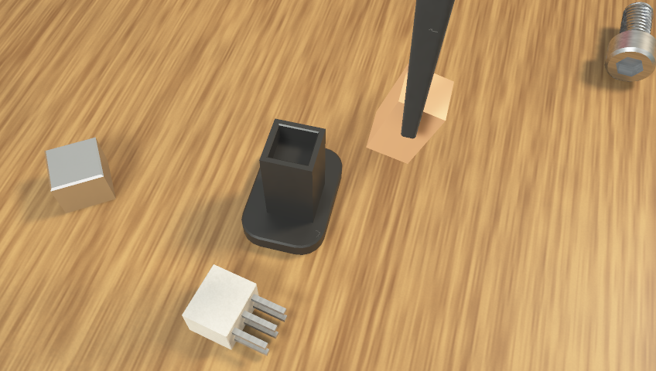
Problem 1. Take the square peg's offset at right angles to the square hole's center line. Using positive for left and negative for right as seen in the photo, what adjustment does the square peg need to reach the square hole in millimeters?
+36.1 mm
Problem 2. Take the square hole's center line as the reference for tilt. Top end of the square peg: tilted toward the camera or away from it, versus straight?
Toward
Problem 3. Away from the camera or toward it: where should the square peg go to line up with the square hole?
Away from it
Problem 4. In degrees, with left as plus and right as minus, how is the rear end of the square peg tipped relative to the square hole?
-15°
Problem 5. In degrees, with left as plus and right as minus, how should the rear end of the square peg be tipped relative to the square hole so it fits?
+15°
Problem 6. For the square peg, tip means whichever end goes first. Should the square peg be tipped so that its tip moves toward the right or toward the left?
Its tip should move toward the right.
